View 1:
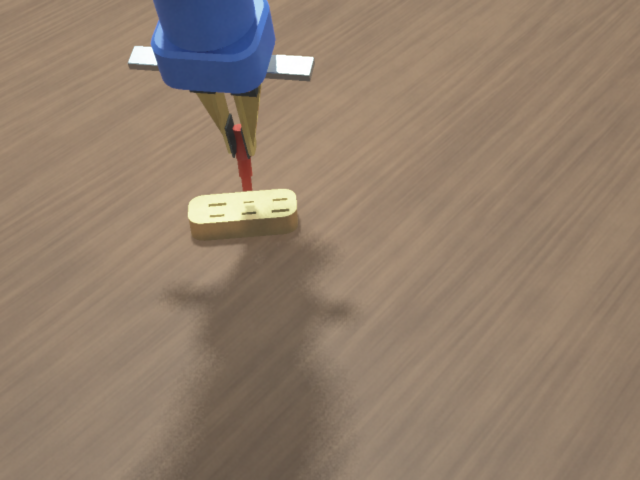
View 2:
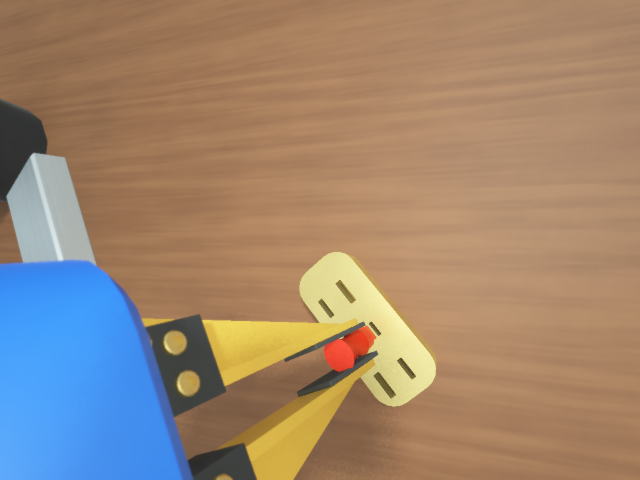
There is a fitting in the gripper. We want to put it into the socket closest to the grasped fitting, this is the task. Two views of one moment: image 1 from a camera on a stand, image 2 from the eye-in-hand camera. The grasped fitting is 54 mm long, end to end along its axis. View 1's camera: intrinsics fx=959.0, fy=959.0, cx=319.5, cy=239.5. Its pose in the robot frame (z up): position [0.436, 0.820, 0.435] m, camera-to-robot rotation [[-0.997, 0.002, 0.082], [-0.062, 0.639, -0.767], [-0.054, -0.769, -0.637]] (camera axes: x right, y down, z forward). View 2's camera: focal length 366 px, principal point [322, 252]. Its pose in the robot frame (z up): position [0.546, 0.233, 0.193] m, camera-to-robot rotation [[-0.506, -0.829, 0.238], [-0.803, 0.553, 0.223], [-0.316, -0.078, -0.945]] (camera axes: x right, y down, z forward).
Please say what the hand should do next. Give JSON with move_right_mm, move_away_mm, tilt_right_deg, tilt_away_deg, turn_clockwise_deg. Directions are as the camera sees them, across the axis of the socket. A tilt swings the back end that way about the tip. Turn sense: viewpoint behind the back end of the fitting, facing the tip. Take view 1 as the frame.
{"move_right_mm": -0.3, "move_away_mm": 0.1, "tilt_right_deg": 0, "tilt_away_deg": 0, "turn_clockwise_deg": 0}
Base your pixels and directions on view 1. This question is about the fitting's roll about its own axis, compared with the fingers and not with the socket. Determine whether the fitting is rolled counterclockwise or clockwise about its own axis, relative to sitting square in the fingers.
counterclockwise
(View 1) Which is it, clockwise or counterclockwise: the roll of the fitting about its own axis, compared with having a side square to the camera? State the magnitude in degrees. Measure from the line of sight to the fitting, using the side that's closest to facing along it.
Can't tell exactly from this view: somewhere between 33° clockwise and 8° counterclockwise. A closer look or another angle would help.
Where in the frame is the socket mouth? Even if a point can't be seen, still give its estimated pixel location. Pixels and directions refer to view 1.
[248, 202]
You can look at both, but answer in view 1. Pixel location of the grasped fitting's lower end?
[247, 190]
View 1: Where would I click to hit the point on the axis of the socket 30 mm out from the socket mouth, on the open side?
[244, 168]
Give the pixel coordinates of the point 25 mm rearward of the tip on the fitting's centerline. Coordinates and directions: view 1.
[244, 162]
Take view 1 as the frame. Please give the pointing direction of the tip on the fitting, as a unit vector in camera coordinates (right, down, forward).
[0.04, 0.77, 0.64]
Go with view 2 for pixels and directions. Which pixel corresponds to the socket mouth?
[374, 328]
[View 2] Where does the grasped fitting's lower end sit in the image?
[371, 332]
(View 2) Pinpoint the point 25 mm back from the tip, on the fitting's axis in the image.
[359, 340]
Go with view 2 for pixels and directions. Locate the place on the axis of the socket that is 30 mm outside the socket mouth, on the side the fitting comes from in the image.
[361, 337]
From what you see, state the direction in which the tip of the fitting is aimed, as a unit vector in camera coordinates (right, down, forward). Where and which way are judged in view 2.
[0.31, 0.07, 0.95]
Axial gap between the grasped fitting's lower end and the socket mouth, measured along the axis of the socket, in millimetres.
10.4 mm
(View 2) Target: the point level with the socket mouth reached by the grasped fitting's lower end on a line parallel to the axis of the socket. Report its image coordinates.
[375, 329]
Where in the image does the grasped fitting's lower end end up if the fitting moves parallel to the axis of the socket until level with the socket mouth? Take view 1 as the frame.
[249, 202]
